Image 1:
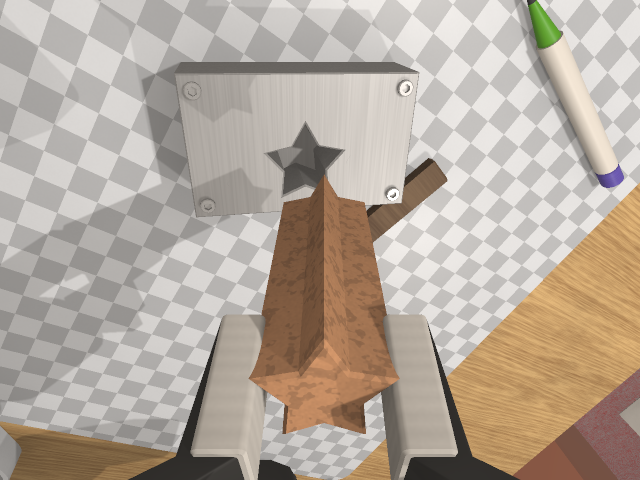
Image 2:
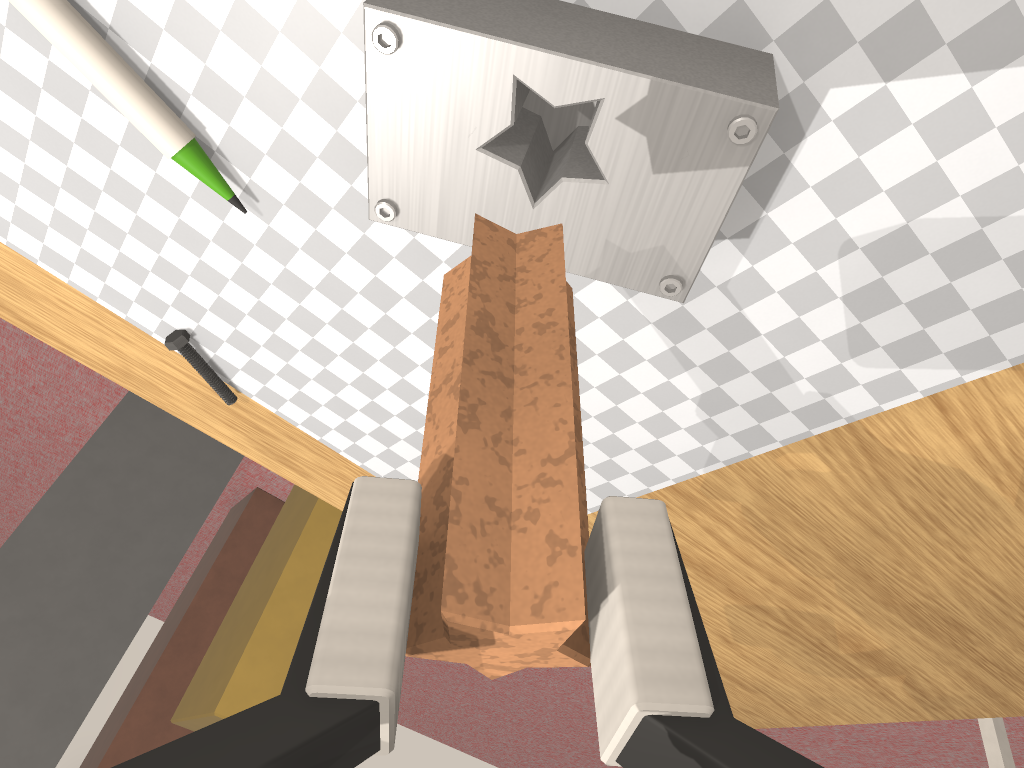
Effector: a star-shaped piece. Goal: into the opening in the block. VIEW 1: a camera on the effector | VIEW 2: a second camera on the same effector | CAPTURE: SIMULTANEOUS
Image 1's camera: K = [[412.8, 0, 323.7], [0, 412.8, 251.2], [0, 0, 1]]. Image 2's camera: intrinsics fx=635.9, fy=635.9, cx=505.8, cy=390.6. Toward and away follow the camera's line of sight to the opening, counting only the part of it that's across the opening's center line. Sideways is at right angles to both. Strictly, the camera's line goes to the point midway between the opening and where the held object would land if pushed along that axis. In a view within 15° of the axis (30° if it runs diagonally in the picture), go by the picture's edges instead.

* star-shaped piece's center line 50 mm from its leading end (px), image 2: (505,496)
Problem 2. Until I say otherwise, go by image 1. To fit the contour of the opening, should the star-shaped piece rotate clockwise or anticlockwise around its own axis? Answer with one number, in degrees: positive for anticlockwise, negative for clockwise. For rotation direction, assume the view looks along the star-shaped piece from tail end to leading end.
-1
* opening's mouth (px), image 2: (546,146)
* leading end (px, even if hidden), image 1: (324,213)
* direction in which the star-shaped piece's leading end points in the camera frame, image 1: [0.00, -0.52, 0.85]
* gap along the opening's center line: 44.3 mm
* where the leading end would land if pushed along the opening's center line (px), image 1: (301,164)
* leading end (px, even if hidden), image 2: (511,263)
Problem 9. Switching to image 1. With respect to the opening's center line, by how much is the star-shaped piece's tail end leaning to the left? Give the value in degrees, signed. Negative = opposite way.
11
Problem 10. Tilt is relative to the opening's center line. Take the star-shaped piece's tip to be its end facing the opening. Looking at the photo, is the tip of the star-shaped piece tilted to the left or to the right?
To the right.
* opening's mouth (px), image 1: (305,164)
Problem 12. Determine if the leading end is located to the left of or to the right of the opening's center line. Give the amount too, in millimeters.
left, 1.3 mm
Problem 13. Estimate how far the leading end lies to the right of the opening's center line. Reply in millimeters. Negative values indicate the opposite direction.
-1.3
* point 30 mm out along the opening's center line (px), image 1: (319,194)
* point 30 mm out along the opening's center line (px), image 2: (519,218)
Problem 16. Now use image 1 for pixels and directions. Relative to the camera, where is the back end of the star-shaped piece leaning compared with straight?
Toward the camera
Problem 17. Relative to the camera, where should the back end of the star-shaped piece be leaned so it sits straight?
Away from the camera
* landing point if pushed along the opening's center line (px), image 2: (552,147)
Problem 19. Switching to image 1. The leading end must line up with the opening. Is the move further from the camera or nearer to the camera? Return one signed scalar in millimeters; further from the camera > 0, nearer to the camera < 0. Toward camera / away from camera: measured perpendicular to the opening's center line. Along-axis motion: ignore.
0.6
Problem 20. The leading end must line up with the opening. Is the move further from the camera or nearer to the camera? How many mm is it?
further, 0.6 mm
